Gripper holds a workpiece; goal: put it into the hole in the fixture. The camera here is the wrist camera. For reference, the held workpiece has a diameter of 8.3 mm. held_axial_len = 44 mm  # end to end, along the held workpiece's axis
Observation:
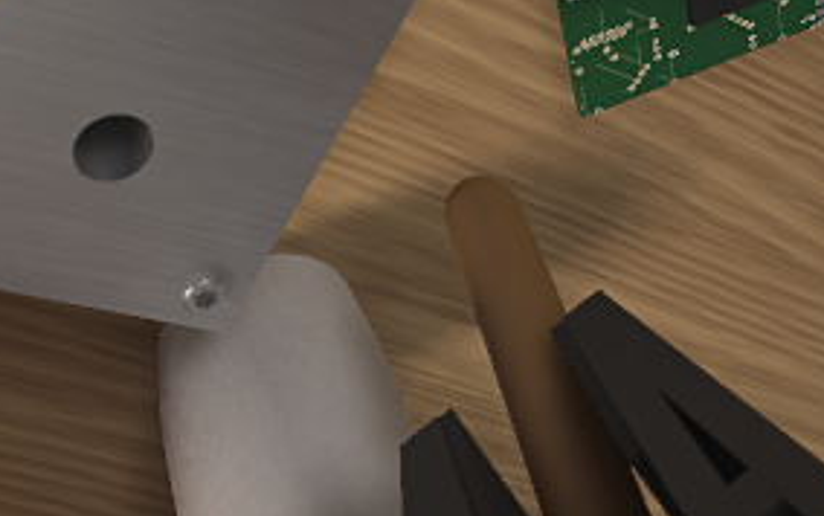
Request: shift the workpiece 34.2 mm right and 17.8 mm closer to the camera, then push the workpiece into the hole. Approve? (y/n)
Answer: No. That move goes the wrong way. Tilt the workpiece's tail end 8° right, pivoting on its leading end. Shift the workpiece 34.2 mm left and 17.8 mm closer to the camera. Then guide it straight in.

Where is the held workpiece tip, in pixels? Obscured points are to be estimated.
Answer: (472, 186)

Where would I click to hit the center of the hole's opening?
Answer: (113, 148)

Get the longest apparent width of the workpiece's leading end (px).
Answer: 35

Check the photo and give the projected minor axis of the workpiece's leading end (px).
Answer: 25

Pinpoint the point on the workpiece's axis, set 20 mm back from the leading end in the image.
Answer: (540, 366)

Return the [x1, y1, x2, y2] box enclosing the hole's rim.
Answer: [72, 114, 154, 181]

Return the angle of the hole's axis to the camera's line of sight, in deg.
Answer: 43

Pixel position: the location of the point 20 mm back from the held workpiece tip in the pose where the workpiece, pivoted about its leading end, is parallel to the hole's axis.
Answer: (566, 352)

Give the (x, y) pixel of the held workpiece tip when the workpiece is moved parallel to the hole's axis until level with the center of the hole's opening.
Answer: (447, 143)
